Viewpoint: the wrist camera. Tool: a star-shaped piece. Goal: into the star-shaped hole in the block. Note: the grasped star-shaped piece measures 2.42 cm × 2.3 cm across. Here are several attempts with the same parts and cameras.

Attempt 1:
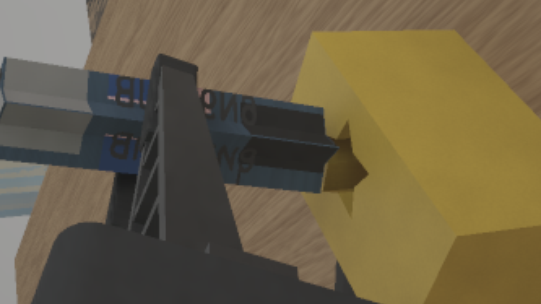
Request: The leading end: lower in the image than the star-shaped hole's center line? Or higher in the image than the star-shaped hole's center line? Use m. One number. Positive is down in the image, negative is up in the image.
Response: -0.005
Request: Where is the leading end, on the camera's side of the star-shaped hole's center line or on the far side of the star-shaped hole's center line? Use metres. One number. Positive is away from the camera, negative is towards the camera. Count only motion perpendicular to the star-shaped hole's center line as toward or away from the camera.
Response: 0.005
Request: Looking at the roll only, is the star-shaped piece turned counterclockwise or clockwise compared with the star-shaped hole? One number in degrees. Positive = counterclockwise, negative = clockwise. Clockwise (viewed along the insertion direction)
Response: 9.6
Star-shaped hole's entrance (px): [341, 167]
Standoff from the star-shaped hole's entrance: 0.005 m

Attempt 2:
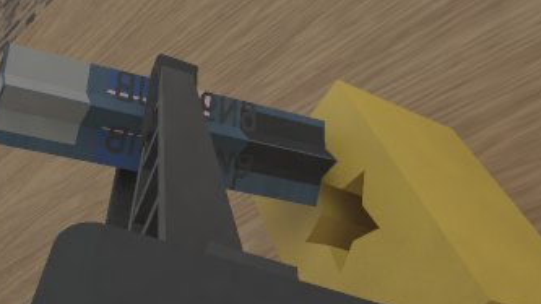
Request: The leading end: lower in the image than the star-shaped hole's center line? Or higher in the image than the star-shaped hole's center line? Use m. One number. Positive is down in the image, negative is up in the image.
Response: -0.012
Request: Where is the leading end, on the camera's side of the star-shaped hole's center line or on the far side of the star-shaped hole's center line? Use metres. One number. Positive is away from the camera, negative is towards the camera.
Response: 0.015
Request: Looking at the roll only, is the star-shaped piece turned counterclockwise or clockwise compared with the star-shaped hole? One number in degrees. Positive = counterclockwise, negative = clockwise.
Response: 8.0
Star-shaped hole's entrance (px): [341, 218]
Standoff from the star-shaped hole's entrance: 0.002 m
